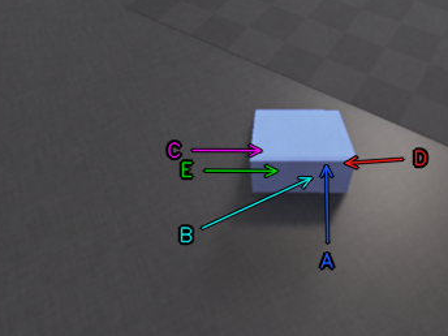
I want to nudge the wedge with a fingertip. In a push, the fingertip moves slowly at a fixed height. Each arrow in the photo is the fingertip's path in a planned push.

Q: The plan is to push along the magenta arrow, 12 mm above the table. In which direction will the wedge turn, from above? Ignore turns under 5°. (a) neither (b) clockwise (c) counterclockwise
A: a
